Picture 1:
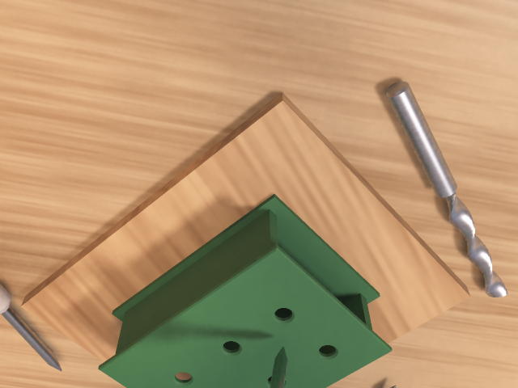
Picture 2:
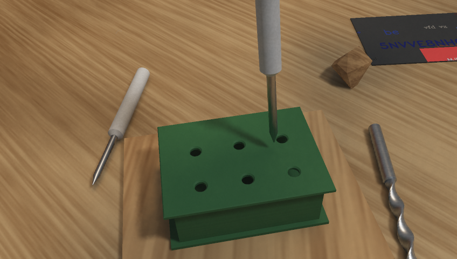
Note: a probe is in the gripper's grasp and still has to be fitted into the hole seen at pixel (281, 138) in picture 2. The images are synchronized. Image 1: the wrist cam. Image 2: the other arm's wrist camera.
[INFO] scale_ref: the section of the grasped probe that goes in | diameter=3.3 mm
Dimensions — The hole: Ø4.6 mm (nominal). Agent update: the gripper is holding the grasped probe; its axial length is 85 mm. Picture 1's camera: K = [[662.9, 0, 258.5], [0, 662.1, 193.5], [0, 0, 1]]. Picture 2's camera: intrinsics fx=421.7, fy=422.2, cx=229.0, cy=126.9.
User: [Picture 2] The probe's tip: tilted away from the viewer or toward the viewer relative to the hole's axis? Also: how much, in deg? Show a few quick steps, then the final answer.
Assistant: Tip at (274, 142)
50 mm back along its center line: (268, 20)
If it were straight, that would be at (279, 31)
The difference has a component of 13.1 px away from the viewer
At about 1.65 px/mm, that's 13.1 / 1.65 = 7.9 mm
Its rear end leans asin(7.9 / 50) = 9° that way, so its tip points toward the viewer
Answer: Toward, 9°
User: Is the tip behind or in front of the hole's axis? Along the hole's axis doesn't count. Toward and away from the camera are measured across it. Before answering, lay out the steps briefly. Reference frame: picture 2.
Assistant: Picture 2: tip at (274, 142), hole at (281, 138)
Picture 1: tip at (283, 347), hole at (283, 315)
Let g be the gap along the axis, d the offset away from picture 2's camera, and s the offset to the right in picture 2
s ≈ -3.0 mm
In picture 2 it looks -1.7 mm out along the axis: 0.7 g + 0.72 d + 0.01 s = -1.7
In picture 1 it looks 7.8 mm out along the axis: 0.71 g - 0.66 d - 0.26 s = 7.8
Solving: g = 4.1 mm, d = -6.3 mm
Answer: In front
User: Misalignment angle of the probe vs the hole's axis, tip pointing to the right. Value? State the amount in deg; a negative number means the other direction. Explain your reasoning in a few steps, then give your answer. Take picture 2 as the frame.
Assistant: Tip at (274, 142)
50 mm back along its center line: (268, 20)
If it were straight, that would be at (279, 31)
The difference has a component of 12.6 px to the left
At about 3.13 px/mm, that's 12.6 / 3.13 = 4.0 mm
Its rear end leans asin(4.0 / 50) = 5° that way, so its tip points to the right
Answer: 5
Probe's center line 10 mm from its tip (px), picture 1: (278, 375)
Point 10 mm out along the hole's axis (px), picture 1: (284, 345)
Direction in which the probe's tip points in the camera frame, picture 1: [0.14, -0.46, 0.87]
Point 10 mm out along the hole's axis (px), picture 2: (282, 120)
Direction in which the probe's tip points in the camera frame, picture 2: [0.10, 0.82, 0.57]
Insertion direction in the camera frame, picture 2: [0.04, 0.71, 0.70]
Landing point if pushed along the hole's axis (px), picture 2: (273, 149)
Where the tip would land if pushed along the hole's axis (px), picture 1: (282, 335)
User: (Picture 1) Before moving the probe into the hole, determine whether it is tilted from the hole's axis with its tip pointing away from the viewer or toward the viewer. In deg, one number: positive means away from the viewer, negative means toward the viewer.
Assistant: 7
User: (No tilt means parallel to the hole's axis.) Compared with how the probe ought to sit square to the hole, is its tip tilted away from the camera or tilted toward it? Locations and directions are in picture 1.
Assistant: Away from the camera
